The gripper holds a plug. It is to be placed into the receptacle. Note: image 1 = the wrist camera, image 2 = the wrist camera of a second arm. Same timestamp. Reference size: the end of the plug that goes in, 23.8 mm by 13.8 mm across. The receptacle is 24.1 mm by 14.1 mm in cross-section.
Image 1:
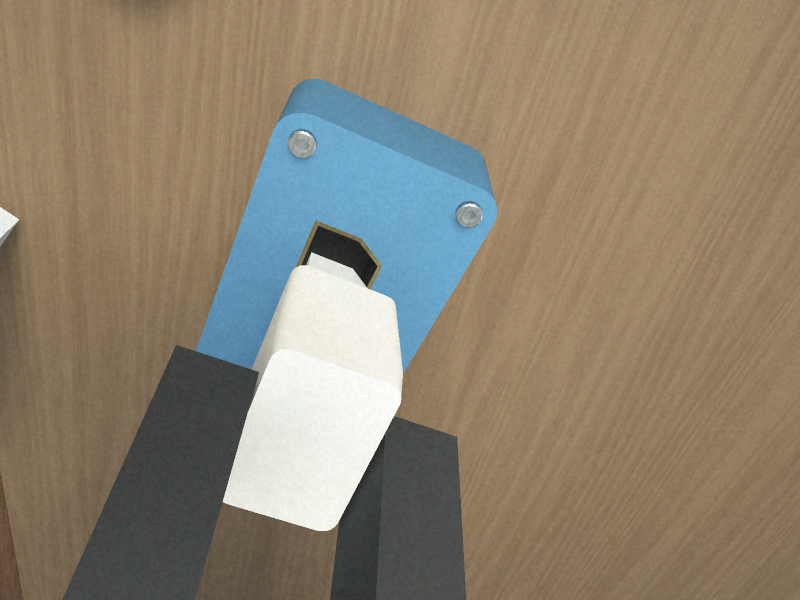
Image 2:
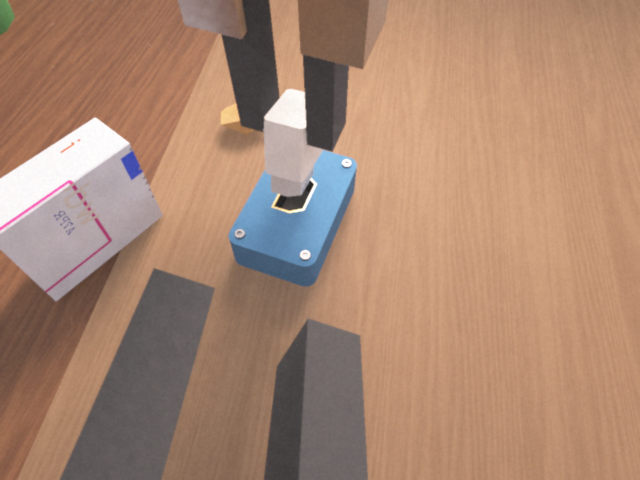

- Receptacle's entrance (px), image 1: [330, 285]
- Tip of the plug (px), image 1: [322, 318]
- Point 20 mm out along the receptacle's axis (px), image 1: [319, 346]
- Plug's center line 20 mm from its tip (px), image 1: [316, 370]
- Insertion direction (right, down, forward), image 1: [0.01, -0.58, 0.82]
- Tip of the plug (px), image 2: [294, 181]
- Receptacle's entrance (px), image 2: [295, 192]
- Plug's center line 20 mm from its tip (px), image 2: [294, 147]
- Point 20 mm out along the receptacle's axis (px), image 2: [294, 166]
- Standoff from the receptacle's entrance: 10.0 mm
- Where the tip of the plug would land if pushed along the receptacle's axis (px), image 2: [295, 194]
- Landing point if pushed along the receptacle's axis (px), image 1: [328, 289]
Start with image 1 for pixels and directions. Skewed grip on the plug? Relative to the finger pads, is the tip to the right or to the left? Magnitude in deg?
1° right
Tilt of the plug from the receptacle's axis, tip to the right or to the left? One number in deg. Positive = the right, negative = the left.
-1
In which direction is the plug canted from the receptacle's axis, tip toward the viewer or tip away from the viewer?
Away
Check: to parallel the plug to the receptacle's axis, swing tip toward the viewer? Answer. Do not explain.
Yes
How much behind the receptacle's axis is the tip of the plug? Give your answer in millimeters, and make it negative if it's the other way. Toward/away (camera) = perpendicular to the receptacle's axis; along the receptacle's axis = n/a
1.0
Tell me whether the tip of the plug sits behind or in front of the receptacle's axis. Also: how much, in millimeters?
1.0 mm behind
